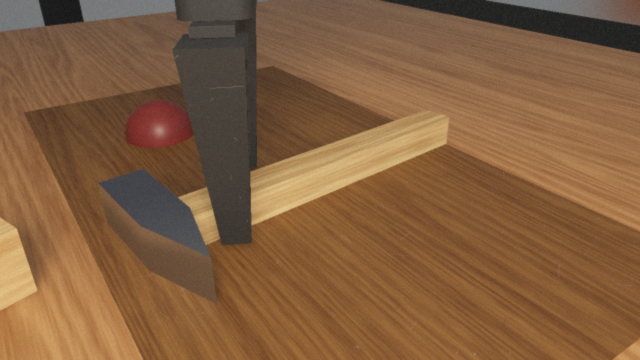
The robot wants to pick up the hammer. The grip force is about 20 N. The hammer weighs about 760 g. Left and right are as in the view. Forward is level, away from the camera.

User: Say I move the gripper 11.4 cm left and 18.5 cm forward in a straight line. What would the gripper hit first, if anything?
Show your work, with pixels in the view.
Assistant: Path of the gripper's tip: (241, 200) to (151, 108)
Height above the table: 0.7 cm to 0.7 cm
After 1.3 cm, a finger hits the hammer at (209, 209).
Answer: The hammer
